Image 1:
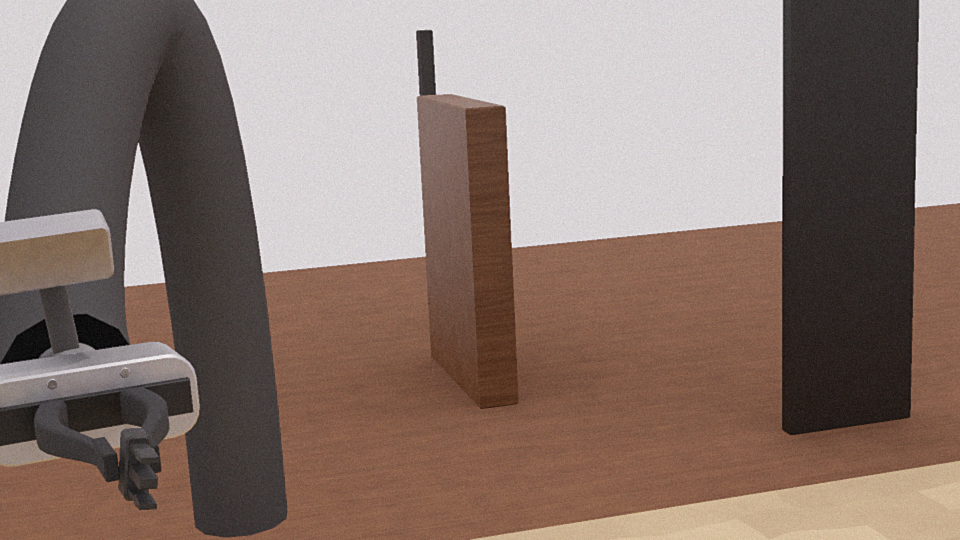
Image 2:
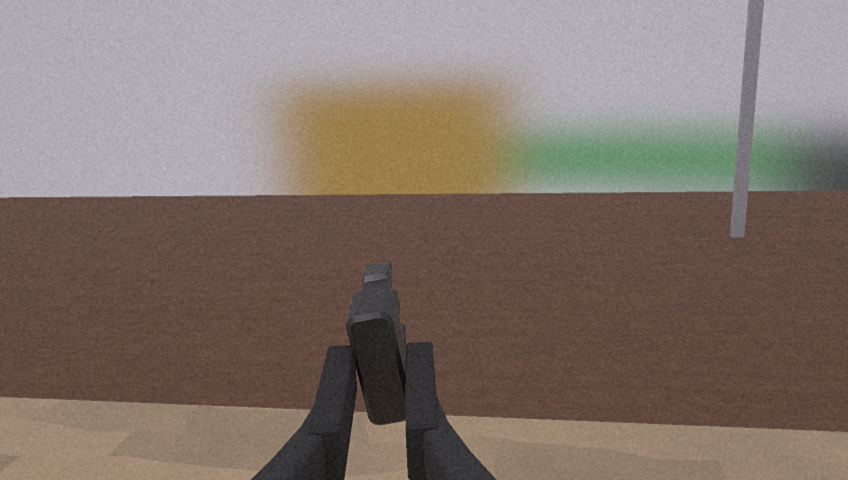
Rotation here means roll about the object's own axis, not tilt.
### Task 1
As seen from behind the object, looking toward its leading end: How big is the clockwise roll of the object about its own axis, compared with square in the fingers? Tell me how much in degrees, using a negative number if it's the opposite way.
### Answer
-9

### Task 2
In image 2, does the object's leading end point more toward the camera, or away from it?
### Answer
Away

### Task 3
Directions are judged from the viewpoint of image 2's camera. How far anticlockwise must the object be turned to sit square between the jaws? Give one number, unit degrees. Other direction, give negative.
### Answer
-9
